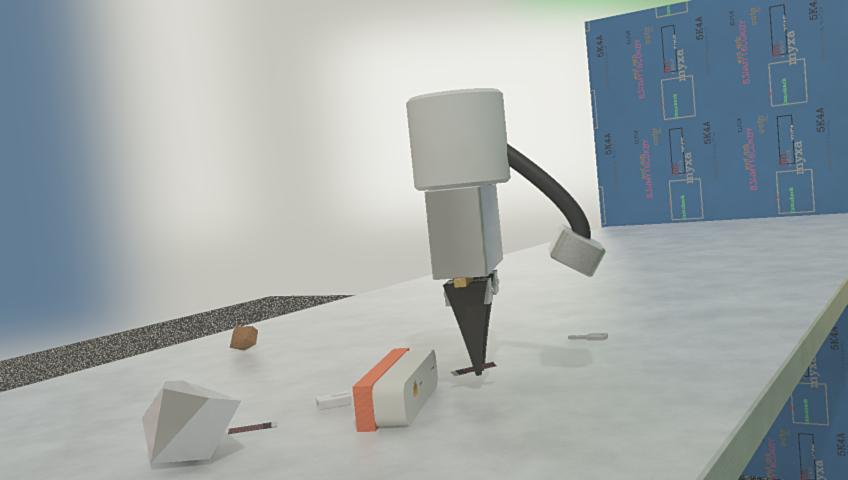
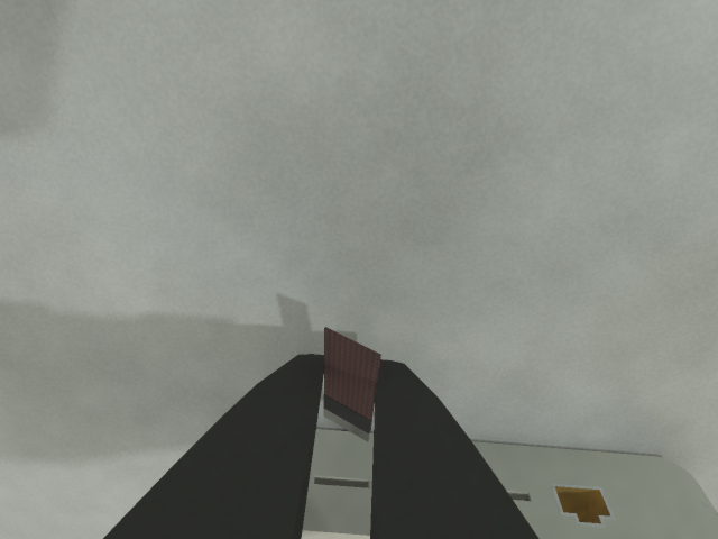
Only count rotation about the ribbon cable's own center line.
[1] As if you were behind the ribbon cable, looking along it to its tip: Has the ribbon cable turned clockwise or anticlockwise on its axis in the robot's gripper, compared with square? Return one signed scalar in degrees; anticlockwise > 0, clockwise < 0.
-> -28
